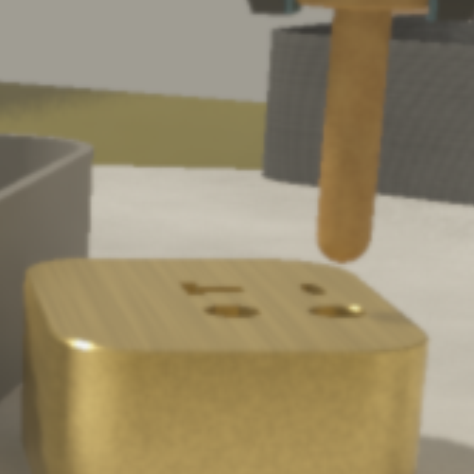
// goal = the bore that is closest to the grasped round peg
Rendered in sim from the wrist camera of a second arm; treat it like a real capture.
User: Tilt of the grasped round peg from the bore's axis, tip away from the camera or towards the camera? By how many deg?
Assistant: Away, 0.1 degrees

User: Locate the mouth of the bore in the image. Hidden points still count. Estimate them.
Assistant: [337, 311]

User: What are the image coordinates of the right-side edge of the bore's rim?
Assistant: [365, 313]

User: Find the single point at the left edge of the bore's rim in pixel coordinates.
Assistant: [308, 309]

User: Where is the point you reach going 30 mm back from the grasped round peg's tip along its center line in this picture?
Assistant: [360, 41]

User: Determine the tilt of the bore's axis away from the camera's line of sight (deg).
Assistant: 77.8 degrees

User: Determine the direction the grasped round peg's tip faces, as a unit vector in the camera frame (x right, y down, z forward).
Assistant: [-0.01, 0.94, 0.35]

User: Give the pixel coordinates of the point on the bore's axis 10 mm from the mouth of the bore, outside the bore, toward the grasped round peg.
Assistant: [342, 241]

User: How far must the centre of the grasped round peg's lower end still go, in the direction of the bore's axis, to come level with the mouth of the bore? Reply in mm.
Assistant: 7.0 mm

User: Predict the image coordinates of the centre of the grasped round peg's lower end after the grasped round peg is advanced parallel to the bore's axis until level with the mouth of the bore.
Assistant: [337, 311]
